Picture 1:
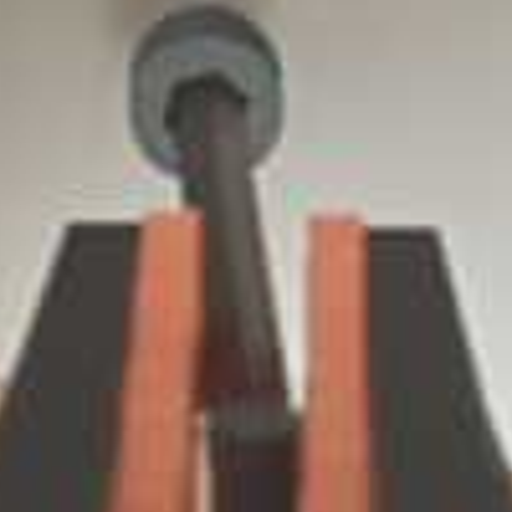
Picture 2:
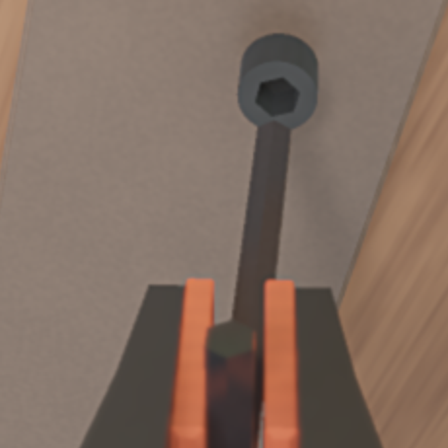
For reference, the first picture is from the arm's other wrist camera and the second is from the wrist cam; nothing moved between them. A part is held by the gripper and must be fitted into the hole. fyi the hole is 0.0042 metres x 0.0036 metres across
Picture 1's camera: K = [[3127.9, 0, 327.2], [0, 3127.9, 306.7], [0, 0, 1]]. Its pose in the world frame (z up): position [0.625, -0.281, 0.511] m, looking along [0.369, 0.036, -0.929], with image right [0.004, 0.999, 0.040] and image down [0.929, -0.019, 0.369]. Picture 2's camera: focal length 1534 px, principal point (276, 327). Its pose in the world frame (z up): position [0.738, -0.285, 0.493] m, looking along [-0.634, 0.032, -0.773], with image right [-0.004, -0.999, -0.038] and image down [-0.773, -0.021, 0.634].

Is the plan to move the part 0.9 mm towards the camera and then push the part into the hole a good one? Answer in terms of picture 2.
No. Swing the part's back end 3 degrees towards the camera, pivoting on its leading end. Turn it 13 degrees clockwise, as seen from its back end. Then make that move, and push it straight in.
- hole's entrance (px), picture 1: (206, 111)
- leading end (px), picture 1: (208, 126)
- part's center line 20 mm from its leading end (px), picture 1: (227, 266)
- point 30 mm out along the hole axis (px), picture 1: (209, 370)
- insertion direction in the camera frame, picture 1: [-0.04, -0.37, 0.93]
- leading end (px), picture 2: (274, 134)
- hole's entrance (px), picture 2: (277, 97)
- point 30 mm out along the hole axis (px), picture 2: (262, 312)
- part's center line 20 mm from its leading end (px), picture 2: (255, 288)
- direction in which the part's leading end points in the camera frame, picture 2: [0.07, -0.67, 0.73]
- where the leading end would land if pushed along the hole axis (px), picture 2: (276, 105)
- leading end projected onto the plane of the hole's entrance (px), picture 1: (208, 93)

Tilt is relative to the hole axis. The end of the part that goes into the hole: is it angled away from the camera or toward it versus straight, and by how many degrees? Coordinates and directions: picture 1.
Away from the camera, 3°

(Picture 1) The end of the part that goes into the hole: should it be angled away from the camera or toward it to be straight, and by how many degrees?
Toward the camera, 3°
